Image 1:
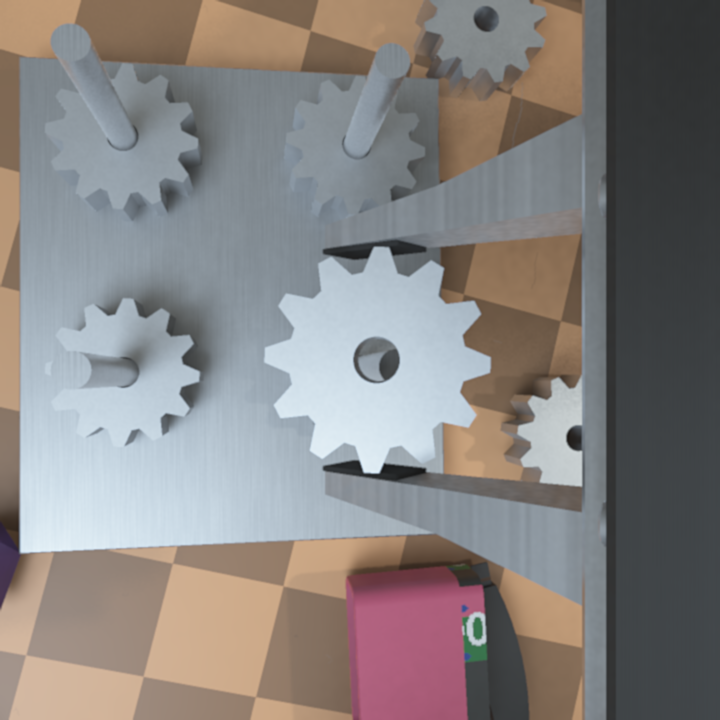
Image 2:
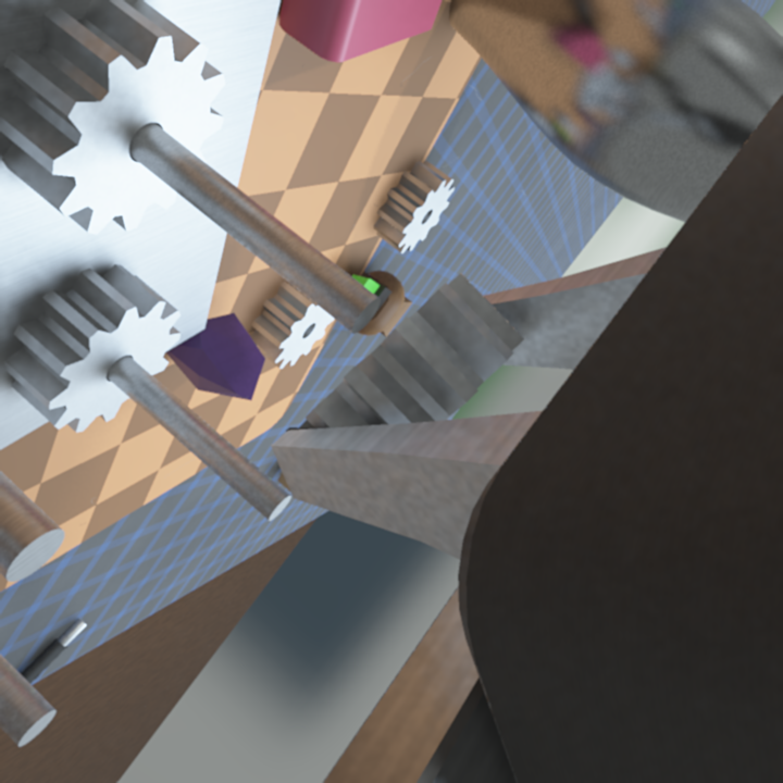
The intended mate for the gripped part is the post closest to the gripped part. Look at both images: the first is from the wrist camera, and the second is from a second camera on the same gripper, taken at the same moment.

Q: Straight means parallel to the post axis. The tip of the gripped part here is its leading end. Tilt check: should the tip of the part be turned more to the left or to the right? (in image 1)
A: left
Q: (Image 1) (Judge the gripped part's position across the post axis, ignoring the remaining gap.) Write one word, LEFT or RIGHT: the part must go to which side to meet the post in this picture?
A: RIGHT
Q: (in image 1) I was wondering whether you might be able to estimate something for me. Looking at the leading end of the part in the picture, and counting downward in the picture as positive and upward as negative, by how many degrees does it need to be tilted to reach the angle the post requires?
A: +2°
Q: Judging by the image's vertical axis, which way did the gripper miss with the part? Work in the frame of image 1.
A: Up
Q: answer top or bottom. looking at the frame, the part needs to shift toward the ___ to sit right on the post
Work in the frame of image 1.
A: bottom
